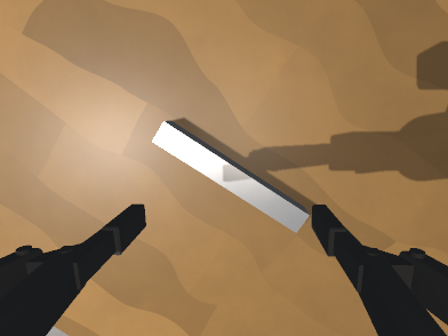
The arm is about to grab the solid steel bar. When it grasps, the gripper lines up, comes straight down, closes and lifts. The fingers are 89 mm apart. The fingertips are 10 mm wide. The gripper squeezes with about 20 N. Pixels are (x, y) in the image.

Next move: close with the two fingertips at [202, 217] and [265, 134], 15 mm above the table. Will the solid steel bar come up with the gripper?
Yes.
